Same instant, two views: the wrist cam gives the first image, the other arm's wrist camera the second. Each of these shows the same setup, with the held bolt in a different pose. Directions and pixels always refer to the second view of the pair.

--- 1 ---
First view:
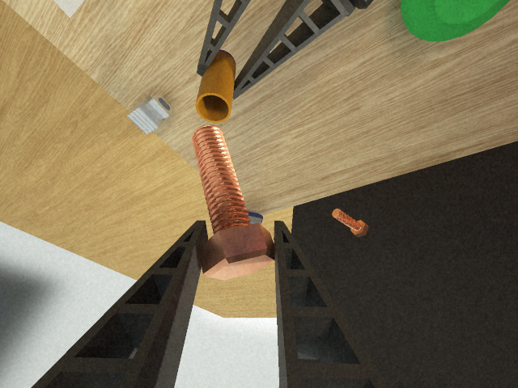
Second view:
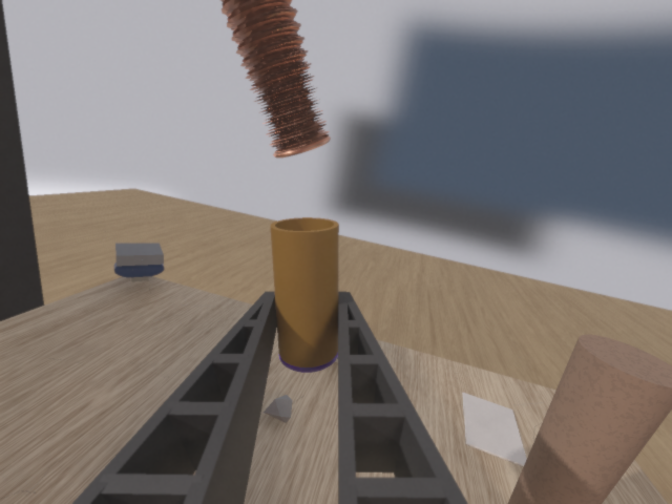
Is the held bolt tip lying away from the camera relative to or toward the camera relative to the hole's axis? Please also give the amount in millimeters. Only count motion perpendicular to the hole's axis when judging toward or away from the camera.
Away, 1.8 mm

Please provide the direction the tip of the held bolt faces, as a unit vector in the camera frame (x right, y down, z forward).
[0.27, 0.85, 0.46]

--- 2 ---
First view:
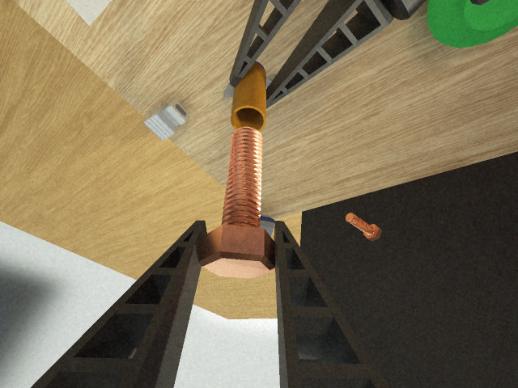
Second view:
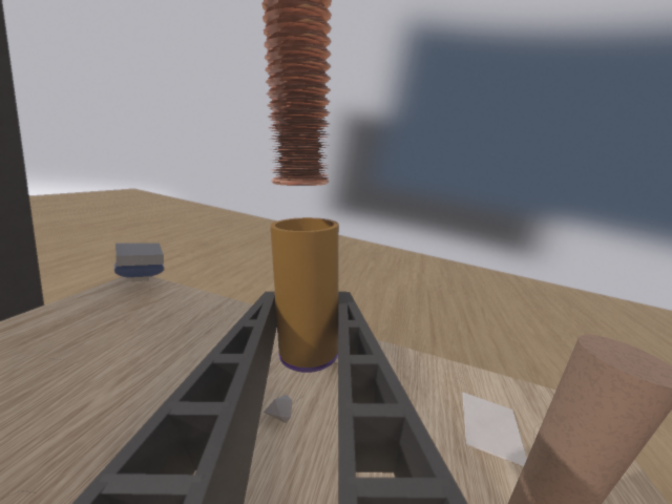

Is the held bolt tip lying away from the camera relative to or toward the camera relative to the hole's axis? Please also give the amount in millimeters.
Away, 1.9 mm

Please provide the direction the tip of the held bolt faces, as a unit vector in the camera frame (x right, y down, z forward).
[-0.01, 0.94, 0.33]
